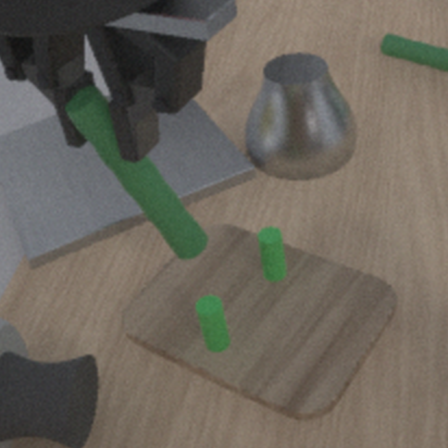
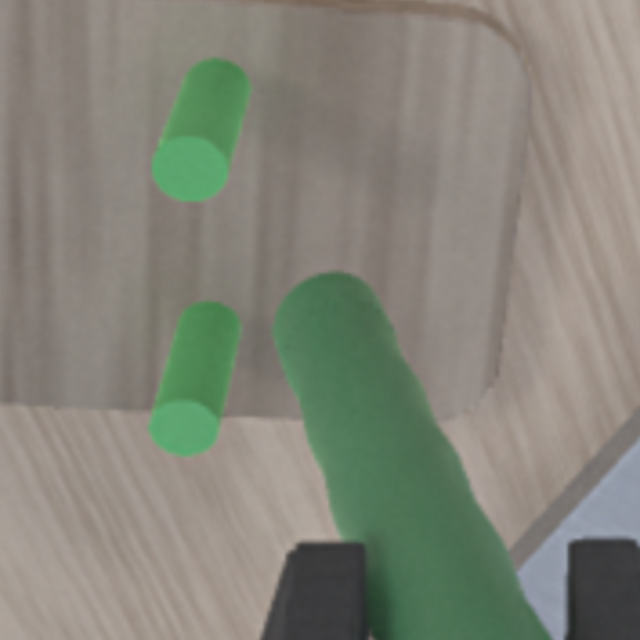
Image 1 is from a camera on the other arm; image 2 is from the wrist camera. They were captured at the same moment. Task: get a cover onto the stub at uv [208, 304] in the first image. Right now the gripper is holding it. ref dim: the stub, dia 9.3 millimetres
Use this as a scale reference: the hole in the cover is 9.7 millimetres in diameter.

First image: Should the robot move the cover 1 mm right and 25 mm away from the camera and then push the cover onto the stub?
No. That move goes the wrong way. Swing the cover's back end 19° right, pivoting on its leading end. Move the cover 1 mm right and 25 mm towards the camera. Then push it straight on.
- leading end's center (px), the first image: [192, 246]
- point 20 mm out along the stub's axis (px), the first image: [199, 264]
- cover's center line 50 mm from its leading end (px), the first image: [119, 149]
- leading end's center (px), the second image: [327, 322]
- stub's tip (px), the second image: [189, 169]
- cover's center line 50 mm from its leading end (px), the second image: [434, 577]
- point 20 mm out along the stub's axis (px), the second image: [156, 268]
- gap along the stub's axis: 6 mm
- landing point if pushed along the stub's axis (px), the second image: [331, 291]
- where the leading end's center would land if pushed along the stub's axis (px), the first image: [195, 258]
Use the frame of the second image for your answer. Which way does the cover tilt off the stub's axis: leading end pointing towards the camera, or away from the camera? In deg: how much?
away, 15°
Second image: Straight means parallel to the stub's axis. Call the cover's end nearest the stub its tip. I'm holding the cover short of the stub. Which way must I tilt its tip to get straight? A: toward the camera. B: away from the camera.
A
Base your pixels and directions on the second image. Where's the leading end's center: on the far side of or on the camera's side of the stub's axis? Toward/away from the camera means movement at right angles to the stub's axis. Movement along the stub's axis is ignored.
far side
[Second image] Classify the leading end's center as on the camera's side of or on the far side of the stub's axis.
far side
